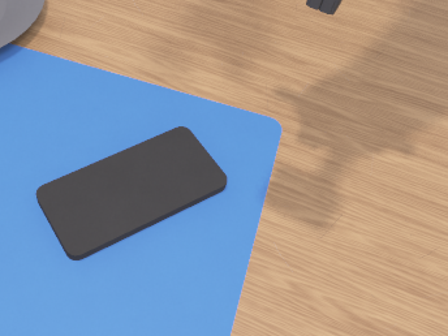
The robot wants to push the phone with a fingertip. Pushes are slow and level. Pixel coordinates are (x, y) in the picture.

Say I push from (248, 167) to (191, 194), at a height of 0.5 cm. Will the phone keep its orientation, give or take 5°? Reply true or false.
false
